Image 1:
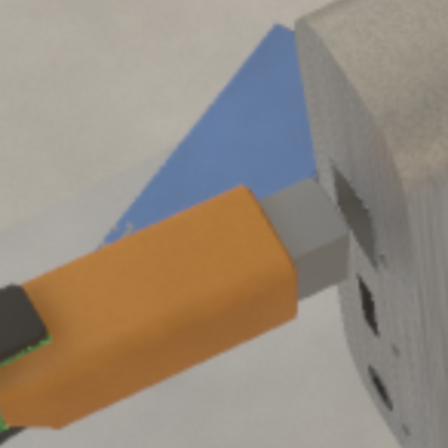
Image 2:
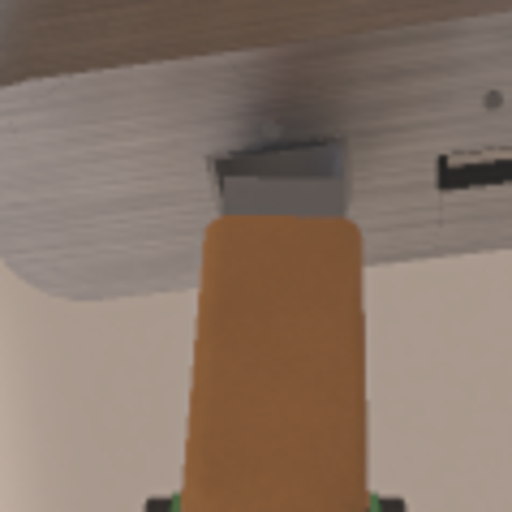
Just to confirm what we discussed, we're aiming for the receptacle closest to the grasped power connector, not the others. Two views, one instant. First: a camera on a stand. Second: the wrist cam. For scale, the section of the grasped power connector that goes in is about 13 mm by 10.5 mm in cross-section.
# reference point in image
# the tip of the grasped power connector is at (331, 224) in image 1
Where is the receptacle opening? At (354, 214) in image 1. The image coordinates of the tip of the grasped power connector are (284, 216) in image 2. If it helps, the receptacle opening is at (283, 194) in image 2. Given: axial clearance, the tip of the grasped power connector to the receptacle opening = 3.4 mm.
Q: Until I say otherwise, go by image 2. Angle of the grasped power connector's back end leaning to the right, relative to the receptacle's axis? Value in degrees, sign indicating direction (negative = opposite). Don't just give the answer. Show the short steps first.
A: Leading end at (284, 216)
30 mm back along its center line: (278, 418)
If it were straight, that would be at (293, 417)
The difference has a component of 15.1 px to the left
At about 10.47 px/mm, that's 15.1 / 10.47 = 1.4 mm
Its back end leans asin(1.4 / 30) = 3° that way, so its leading end points to the right
So: -3
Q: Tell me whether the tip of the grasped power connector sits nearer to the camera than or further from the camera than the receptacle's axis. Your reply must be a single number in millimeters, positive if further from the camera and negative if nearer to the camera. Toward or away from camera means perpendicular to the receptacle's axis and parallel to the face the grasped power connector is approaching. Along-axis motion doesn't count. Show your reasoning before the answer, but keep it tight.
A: Image 2: leading end at (284, 216), receptacle at (283, 194)
Image 1: leading end at (331, 224), receptacle at (354, 214)
Let g be the gap along the axis, d the offset away from image 2's camera, and s the offset to the right in image 2
s ≈ 0.0 mm
In image 2 it looks 2.3 mm out along the axis: 0.61 g + 0.79 d = 2.3
In image 1 it looks 3.4 mm out along the axis: 0.98 g + 0.09 d + 0.18 s = 3.4
Solving: g = 3.4 mm, d = 0.3 mm
So: 0.3
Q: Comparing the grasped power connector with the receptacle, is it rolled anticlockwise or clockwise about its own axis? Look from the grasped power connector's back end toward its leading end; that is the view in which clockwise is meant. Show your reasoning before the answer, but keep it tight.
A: Across its leading end, its midline runs from (225, 215) to (344, 217)
Matched to the receptacle, that would run from (226, 222) to (344, 210)
So it's rolled about 8° clockwise
So: Clockwise
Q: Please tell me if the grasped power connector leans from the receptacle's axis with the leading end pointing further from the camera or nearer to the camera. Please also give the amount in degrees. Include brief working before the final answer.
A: If it were straight, the grasped power connector would be seen about 38° from end-on
It's seen about 38° from end-on
Its back end leans 38 - 38 = 0°
So: 0°
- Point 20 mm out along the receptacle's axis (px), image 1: (222, 279)
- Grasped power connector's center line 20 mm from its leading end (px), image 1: (197, 285)
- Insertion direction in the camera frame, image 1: [0.86, -0.47, 0.18]
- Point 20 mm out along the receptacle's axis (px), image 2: (288, 318)
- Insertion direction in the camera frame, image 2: [-0.02, -0.80, 0.60]
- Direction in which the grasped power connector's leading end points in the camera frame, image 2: [0.02, -0.80, 0.60]
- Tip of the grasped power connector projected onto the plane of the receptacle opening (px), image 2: (283, 196)
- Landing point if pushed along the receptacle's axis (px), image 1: (353, 213)
